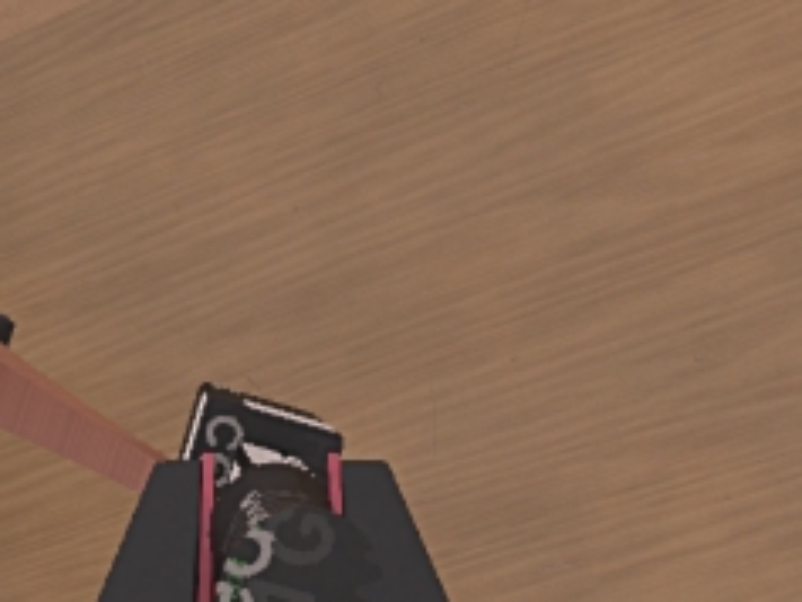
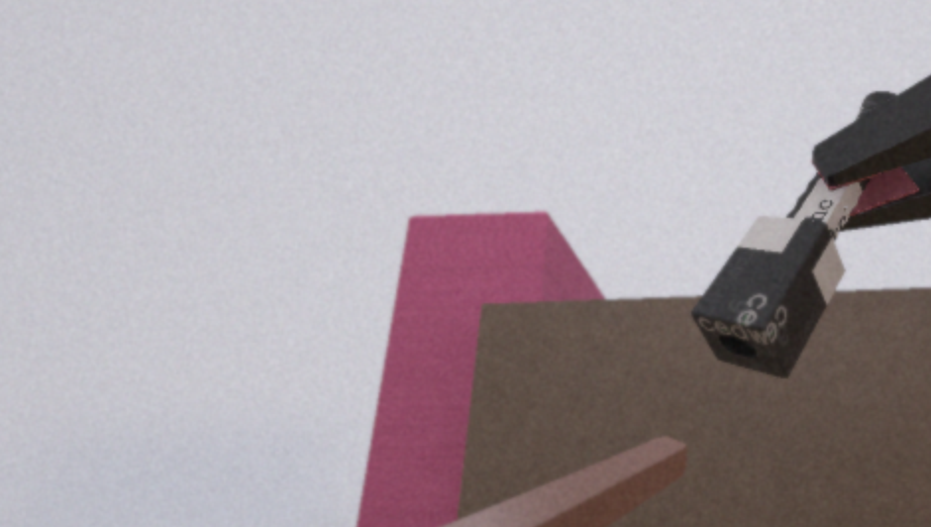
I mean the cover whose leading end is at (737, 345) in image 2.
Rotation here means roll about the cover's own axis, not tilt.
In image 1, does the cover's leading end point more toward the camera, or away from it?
away
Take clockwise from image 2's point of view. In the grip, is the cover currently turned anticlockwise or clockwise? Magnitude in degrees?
anticlockwise, 17 degrees
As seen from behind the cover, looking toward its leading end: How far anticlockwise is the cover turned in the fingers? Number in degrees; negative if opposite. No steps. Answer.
-17
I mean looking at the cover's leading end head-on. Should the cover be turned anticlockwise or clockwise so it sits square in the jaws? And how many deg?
clockwise, 17 degrees
